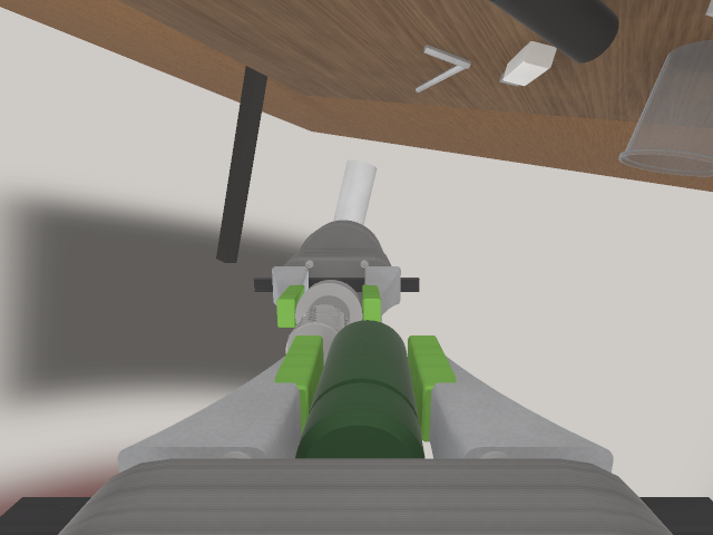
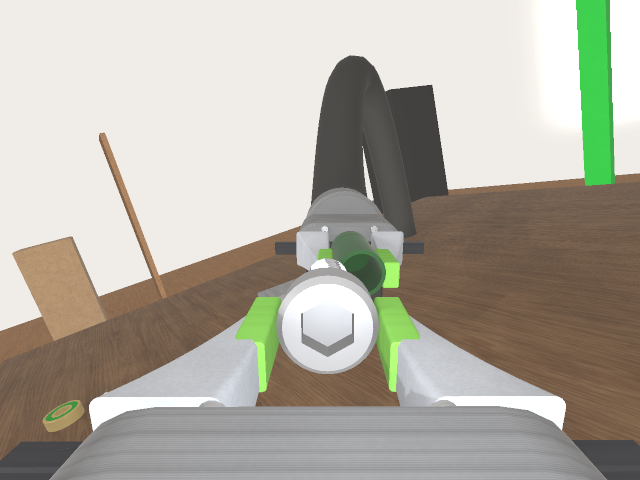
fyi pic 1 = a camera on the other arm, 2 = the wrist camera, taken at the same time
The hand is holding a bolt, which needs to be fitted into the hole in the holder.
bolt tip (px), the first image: [315, 351]
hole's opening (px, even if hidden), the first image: [367, 357]
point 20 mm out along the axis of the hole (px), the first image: [369, 334]
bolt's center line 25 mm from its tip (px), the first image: [323, 331]
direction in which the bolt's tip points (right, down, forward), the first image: [0.01, 0.11, -0.99]
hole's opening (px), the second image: [361, 274]
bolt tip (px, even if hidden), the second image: [327, 277]
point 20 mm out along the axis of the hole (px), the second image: [367, 288]
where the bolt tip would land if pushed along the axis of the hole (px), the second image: [327, 276]
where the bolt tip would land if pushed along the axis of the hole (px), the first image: [314, 353]
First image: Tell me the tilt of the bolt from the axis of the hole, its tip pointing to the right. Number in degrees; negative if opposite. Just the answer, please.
1
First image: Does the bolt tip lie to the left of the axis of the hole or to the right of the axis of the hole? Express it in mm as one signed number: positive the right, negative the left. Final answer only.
-17
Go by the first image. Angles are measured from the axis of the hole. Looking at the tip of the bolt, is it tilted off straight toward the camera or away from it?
Toward
